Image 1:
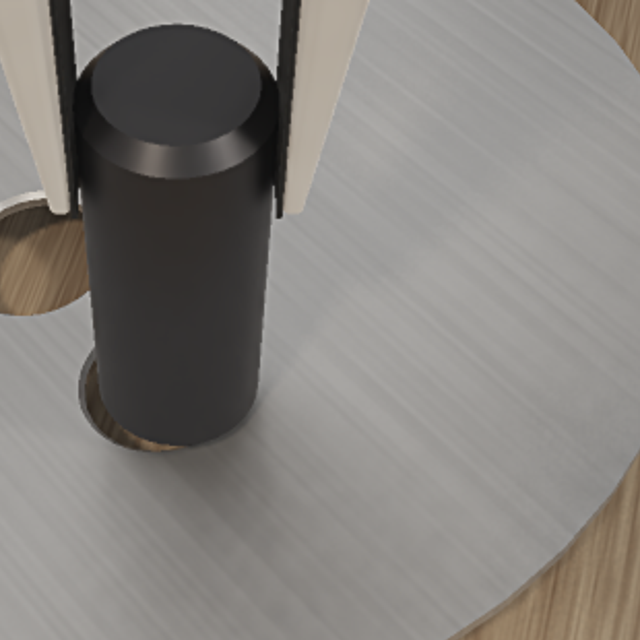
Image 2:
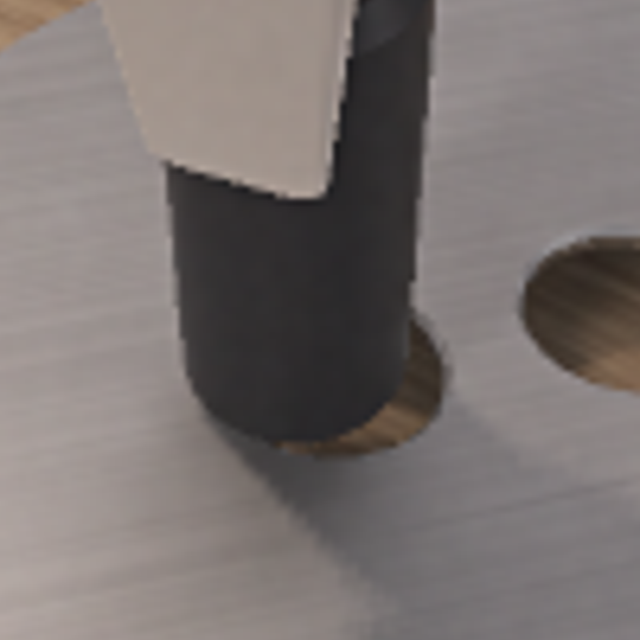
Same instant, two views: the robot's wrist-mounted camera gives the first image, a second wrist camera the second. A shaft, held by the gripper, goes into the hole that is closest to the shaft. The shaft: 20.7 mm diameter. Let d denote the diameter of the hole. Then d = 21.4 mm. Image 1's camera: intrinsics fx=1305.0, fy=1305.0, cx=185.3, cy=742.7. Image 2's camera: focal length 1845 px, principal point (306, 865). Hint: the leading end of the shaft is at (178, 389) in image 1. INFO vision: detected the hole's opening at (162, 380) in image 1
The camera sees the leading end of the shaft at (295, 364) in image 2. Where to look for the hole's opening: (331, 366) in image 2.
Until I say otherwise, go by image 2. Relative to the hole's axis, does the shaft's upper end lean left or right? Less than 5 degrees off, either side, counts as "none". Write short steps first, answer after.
Tip at (295, 364)
10 mm back along its center line: (295, 291)
If it were straight, that would be at (300, 280)
The difference has a component of 4.2 px left
At about 11.42 px/mm, that's 4.2 / 11.42 = 0.4 mm
Its upper end leans asin(0.4 / 10) = 2° that way, so its tip points right
Final answer: none
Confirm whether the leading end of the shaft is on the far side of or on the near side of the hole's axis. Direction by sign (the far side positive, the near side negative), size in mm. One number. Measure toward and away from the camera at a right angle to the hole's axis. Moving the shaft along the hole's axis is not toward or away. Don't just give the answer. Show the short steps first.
Image 2: tip at (295, 364), hole at (331, 366)
Image 1: tip at (178, 389), hole at (162, 380)
Let g be the gap along the axis, d the offset away from image 2's camera, and s the offset to the right in image 2
s ≈ -3.3 mm
In image 2 it looks -0.1 mm out along the axis: 0.72 g + 0.7 d + 0.01 s = -0.1
In image 1 it looks 1.8 mm across the axis (right is positive): -0.99 d - 0.11 s = 1.8
Solving: g = 1.3 mm, d = -1.5 mm
Final answer: -1.5
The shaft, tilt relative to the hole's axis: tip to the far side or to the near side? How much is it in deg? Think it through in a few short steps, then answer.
If it were straight, the shaft would be seen about 46° from end-on
It's seen about 38° from end-on
Its upper end leans 46 - 38 = 8° to the near side, so its tip points to the far side
Final answer: Far side, 8 degrees
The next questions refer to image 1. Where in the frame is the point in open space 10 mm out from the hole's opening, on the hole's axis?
(150, 328)
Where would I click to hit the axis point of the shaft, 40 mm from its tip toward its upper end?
(176, 138)
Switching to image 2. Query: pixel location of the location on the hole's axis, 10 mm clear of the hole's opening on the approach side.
(337, 282)
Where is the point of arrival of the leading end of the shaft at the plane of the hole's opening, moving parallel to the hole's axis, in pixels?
(295, 374)
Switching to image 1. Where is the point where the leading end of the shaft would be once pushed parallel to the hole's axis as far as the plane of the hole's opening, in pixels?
(179, 395)
